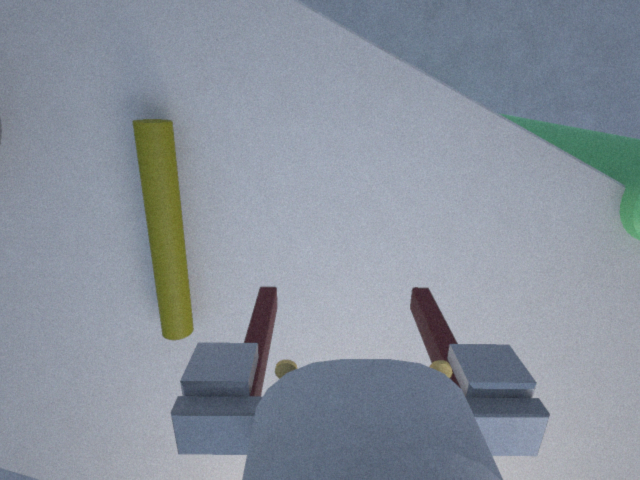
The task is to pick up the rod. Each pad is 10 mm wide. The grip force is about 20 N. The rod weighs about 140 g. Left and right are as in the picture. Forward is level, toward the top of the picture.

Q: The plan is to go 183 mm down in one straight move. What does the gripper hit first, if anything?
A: Nothing
